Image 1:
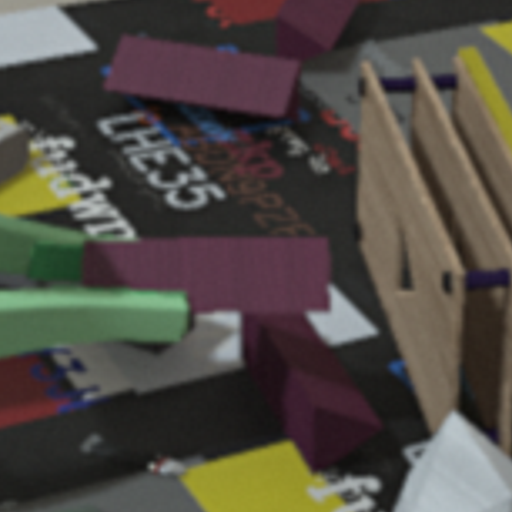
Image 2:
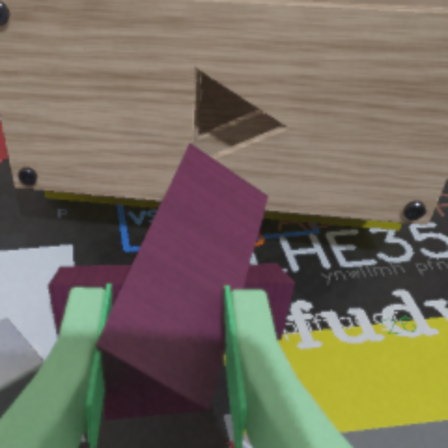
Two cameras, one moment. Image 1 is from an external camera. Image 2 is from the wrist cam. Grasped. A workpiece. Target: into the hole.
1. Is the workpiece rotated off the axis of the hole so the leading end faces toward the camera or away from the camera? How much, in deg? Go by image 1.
6 deg toward

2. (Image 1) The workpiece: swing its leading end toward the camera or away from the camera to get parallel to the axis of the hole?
Away

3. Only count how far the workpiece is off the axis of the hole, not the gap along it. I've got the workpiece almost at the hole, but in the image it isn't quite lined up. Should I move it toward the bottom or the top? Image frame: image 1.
top

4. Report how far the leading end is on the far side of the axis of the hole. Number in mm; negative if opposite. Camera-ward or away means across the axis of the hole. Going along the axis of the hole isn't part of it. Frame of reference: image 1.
3

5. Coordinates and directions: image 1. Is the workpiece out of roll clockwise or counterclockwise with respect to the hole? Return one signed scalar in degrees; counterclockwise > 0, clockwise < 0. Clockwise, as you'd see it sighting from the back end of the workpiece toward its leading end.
1

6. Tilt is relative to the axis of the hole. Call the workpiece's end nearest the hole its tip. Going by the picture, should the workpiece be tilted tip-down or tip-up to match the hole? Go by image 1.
tip-up

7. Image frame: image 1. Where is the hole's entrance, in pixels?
(402, 262)

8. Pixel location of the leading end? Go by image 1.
(328, 287)

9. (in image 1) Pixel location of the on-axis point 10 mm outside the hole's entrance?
(366, 264)

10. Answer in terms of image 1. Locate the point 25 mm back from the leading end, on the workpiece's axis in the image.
(237, 288)

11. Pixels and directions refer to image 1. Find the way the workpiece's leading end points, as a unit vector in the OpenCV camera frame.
[0.99, -0.01, 0.11]

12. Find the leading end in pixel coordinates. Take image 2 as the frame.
(214, 187)

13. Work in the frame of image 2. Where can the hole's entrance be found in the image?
(224, 123)

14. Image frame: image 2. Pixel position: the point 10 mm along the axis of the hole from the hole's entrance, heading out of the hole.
(221, 143)

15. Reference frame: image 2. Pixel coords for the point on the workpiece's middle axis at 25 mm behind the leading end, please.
(190, 249)

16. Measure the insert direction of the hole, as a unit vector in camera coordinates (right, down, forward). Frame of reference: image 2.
[0.16, -0.73, 0.67]

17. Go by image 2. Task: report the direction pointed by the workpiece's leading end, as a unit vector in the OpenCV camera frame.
[0.29, -0.71, 0.64]

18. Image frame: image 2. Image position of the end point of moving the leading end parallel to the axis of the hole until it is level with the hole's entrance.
(221, 144)

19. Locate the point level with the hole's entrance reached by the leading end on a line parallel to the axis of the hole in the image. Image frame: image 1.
(401, 281)
